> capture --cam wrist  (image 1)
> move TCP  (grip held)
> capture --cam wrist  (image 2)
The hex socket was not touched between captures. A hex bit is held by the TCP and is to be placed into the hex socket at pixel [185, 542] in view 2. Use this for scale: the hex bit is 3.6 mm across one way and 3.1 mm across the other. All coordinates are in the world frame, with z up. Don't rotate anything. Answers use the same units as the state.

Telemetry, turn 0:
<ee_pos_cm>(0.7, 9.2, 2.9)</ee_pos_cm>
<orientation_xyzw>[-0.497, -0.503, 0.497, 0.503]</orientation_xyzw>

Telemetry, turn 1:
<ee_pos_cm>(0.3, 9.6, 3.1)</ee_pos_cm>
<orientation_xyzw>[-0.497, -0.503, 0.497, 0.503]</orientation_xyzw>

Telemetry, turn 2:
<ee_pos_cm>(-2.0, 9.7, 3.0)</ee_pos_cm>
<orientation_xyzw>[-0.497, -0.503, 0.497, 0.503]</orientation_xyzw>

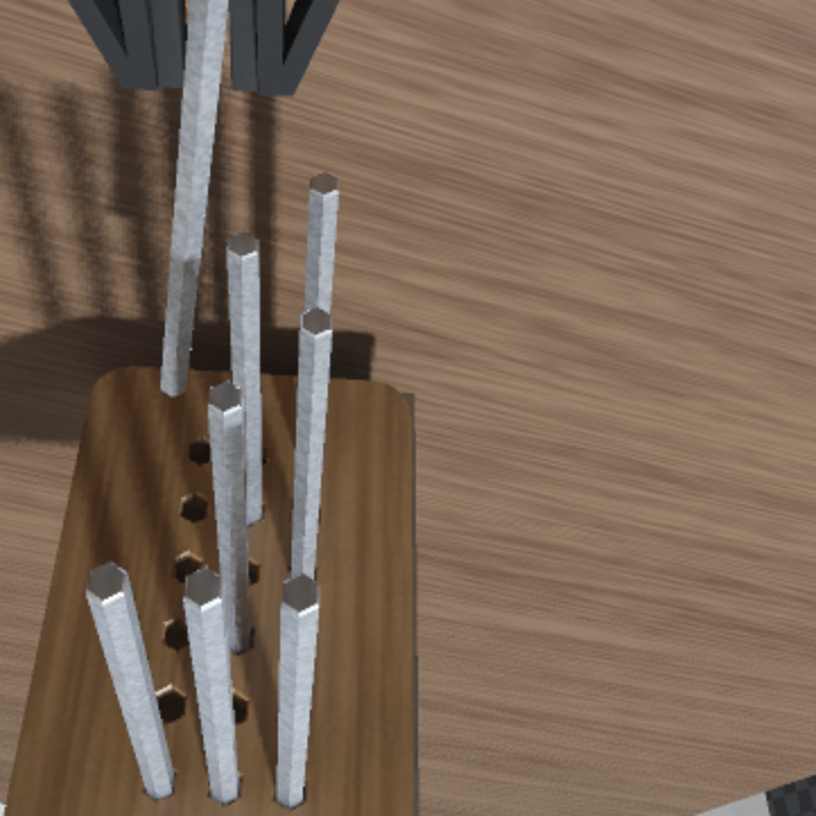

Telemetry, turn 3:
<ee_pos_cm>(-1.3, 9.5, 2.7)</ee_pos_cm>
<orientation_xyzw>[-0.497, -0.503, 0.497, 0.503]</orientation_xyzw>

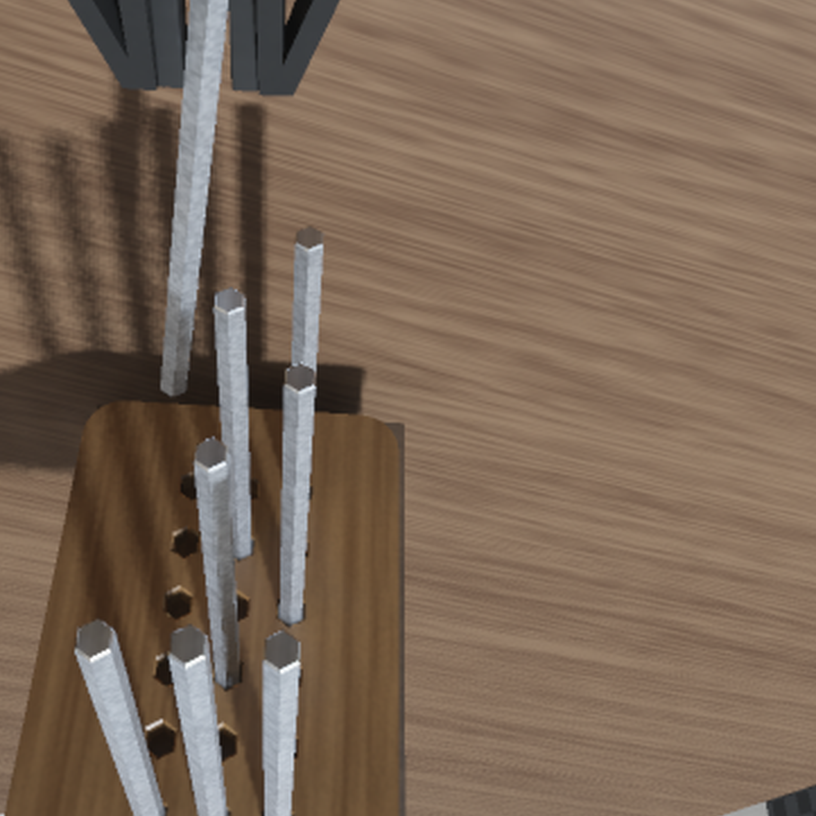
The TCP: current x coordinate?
-1.3 cm
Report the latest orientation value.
[-0.497, -0.503, 0.497, 0.503]
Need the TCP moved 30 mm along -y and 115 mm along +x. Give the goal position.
(10.2, 6.5, 2.7)
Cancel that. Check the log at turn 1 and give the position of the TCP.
(0.3, 9.6, 3.1)
